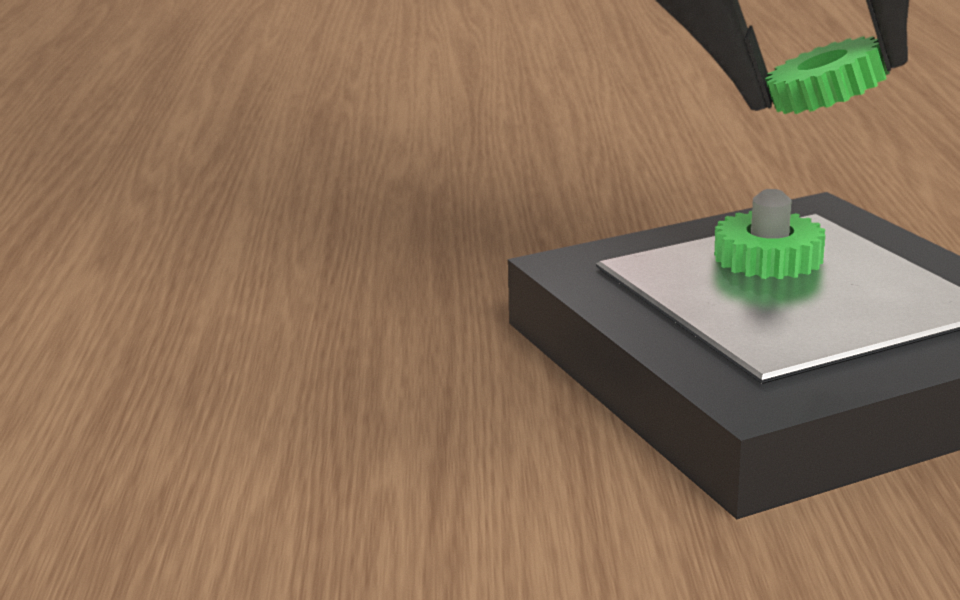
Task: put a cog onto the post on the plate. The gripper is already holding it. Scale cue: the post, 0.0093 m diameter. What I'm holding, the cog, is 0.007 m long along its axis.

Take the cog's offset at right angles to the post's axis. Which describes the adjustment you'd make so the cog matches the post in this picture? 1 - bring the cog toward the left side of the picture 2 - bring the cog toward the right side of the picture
1
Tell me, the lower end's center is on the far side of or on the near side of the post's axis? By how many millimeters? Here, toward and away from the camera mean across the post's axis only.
7 mm to the near side
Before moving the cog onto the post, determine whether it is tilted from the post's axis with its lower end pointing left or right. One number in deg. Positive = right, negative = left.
+20.9
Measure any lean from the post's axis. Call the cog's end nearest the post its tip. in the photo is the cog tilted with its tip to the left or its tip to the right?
right
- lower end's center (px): (831, 89)
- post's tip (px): (772, 192)
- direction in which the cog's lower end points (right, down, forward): [0.37, 0.88, 0.31]
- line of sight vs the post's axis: 69.8°
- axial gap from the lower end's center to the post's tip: 28 mm
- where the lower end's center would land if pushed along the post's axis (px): (822, 204)
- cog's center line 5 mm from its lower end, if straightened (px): (833, 68)
